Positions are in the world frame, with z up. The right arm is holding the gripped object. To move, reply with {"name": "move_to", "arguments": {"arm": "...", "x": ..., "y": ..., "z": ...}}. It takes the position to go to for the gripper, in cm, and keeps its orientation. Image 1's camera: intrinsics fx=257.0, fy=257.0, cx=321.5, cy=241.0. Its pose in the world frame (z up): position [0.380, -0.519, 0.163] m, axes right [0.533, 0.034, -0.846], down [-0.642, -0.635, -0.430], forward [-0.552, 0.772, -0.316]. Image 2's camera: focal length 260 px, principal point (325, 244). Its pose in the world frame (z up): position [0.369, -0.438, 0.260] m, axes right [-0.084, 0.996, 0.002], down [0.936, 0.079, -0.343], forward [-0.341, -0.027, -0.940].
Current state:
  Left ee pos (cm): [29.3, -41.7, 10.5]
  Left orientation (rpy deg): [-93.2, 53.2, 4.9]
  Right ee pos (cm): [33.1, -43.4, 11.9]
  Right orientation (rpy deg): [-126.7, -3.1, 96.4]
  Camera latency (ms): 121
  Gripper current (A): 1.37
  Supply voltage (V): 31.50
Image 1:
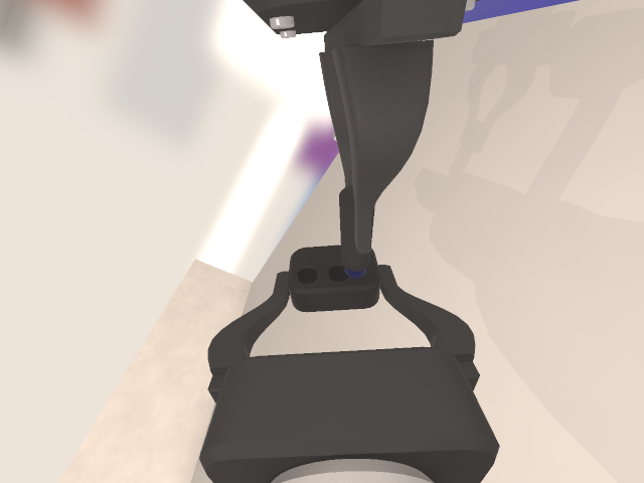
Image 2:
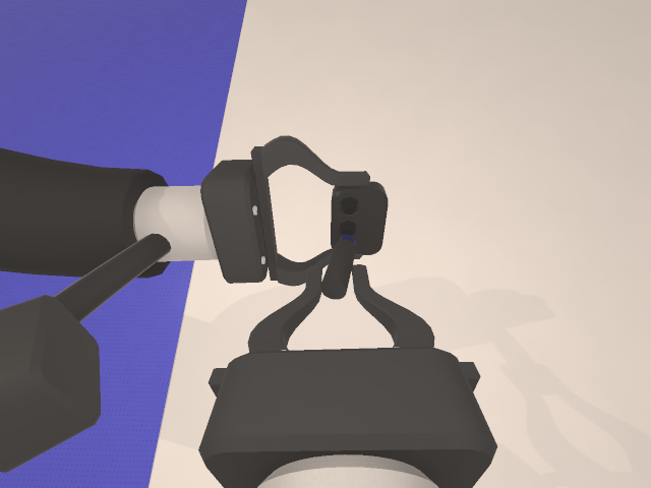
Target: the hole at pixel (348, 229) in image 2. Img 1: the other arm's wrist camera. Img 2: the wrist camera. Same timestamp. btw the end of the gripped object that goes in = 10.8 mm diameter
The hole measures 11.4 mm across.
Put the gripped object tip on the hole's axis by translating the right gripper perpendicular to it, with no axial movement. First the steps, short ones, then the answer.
Now at [33.1, -43.4, 11.9]
Move by [-0.5, 0.0, 0.7]
x: 33.1 - 0.5 = 32.6
y: -43.4 + 0.0 = -43.4
z: 11.9 + 0.7 = 12.6
=> {"name": "move_to", "arguments": {"arm": "right", "x": 32.6, "y": -43.4, "z": 12.6}}
